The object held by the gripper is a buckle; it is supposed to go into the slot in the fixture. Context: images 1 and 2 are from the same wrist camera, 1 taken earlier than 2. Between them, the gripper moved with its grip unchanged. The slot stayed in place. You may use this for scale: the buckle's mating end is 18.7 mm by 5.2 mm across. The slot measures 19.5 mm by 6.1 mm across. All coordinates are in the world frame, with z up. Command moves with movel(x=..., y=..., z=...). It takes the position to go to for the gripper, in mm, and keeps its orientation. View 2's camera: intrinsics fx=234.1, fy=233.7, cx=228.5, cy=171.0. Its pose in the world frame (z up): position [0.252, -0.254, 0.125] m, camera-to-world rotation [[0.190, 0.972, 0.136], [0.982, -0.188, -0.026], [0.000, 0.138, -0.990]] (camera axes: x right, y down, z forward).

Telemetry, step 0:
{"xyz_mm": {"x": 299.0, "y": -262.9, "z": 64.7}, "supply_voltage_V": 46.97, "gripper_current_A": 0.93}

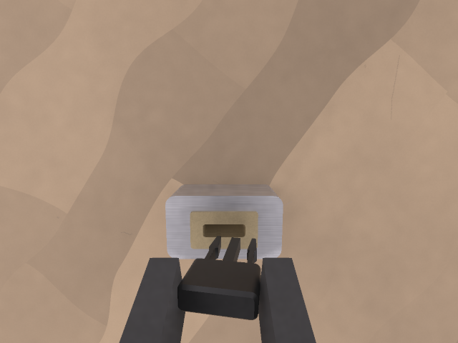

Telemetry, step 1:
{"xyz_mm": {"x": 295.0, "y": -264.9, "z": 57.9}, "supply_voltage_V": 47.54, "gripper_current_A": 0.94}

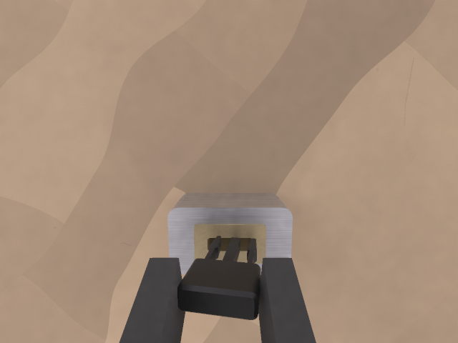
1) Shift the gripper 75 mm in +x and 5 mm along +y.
movel(x=370.0, y=-259.9, z=57.9)

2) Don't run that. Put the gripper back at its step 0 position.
movel(x=299.0, y=-262.9, z=64.7)
